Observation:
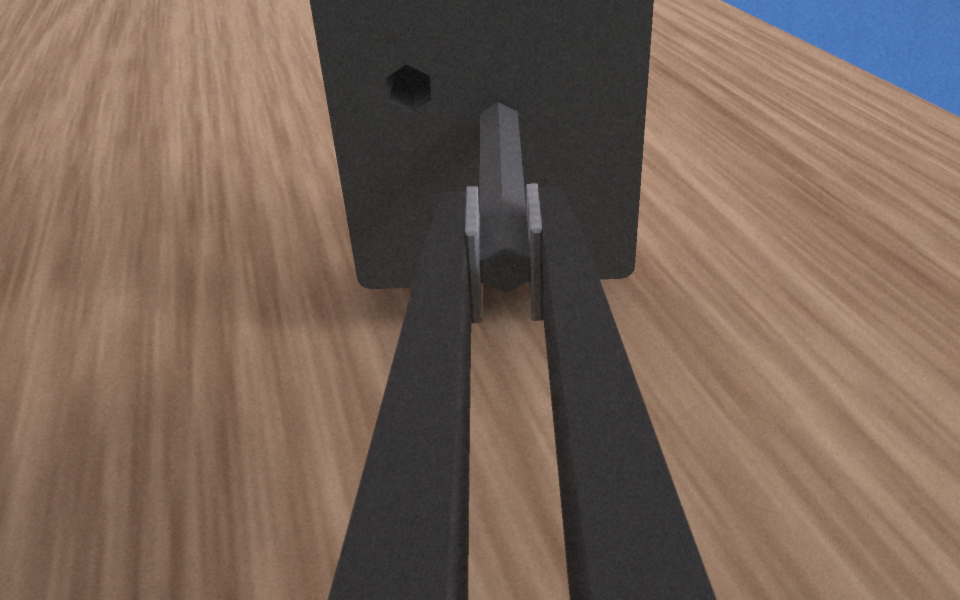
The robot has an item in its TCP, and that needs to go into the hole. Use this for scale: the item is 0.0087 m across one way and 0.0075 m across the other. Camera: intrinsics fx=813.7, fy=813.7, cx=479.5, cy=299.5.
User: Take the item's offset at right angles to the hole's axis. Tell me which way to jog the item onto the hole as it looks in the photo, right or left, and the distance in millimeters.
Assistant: Left, 18 millimeters

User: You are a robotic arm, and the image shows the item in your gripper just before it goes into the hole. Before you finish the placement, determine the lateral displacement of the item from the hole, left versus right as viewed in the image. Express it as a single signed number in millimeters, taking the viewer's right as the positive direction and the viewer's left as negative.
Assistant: +18 mm

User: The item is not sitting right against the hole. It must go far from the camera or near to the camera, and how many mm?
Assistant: Near to the camera, by 5 mm.
